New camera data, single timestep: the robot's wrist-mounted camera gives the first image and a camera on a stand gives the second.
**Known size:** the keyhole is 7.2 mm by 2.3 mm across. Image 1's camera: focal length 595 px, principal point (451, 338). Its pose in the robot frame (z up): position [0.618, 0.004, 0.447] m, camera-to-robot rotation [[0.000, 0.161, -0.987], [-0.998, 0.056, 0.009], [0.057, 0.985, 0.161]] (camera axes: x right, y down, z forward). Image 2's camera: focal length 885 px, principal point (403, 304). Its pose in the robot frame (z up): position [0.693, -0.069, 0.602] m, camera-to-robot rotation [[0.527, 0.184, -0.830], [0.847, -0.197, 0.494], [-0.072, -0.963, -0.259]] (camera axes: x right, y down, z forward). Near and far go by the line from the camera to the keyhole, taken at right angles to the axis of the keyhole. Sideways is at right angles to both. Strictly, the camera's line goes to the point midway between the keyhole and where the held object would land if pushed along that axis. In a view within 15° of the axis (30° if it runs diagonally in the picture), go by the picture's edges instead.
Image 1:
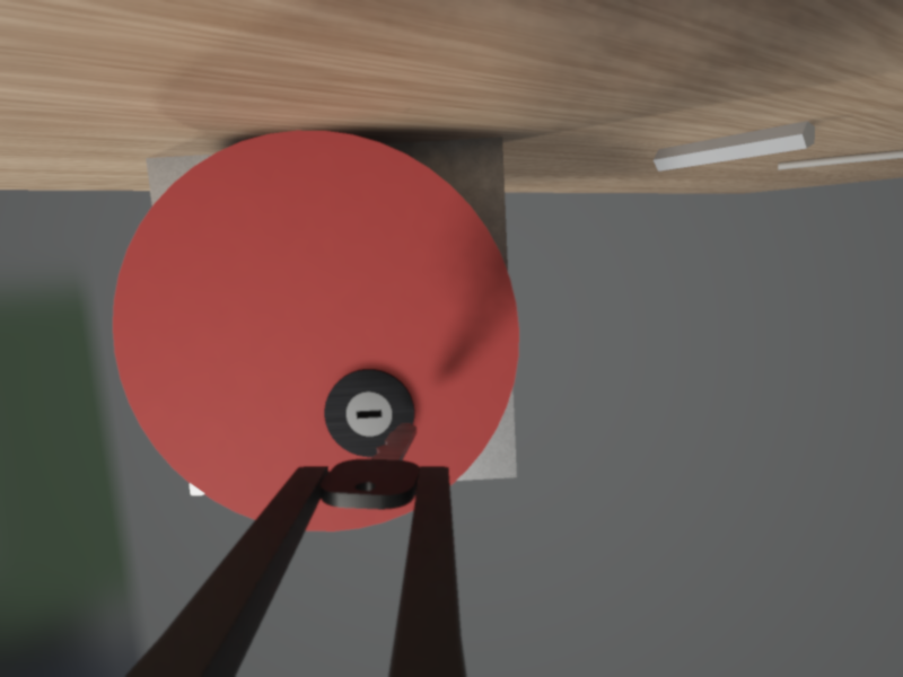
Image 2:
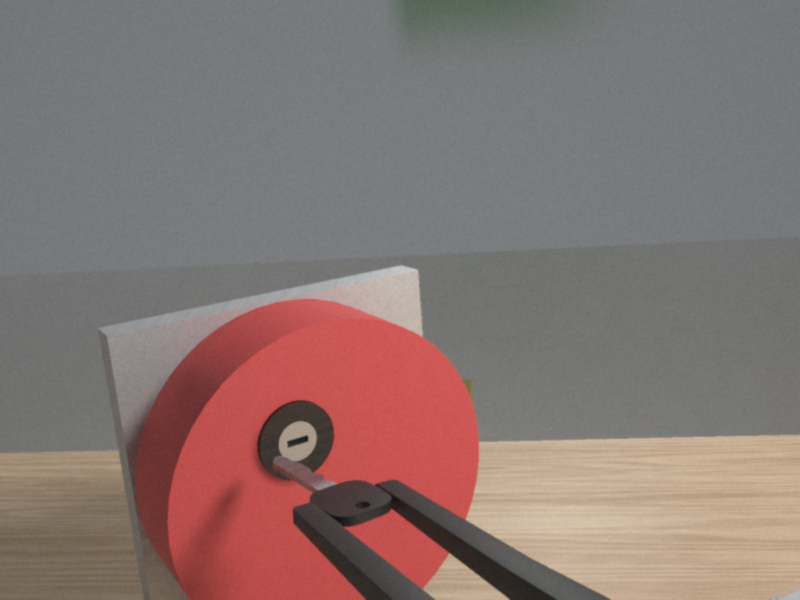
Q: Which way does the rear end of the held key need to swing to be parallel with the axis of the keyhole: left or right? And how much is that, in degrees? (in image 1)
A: 6.0° right
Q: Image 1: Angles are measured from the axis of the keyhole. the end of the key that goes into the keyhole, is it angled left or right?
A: right
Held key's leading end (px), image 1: (406, 426)
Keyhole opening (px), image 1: (369, 414)
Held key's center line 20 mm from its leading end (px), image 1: (390, 452)
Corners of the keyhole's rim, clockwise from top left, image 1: (356, 411), (381, 409), (382, 417), (356, 418)
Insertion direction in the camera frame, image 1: [0.00, -0.16, 0.99]
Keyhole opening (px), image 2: (297, 441)
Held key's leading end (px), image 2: (277, 459)
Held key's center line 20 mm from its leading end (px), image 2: (314, 481)
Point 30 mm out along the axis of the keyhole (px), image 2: (343, 474)
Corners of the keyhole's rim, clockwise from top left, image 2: (286, 441), (307, 434), (308, 441), (287, 447)
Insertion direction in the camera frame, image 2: [-0.53, -0.18, 0.83]
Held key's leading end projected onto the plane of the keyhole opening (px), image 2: (264, 448)
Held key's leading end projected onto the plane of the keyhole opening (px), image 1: (408, 415)
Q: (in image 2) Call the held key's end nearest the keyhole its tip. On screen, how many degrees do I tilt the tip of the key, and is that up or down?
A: 4.5°, up
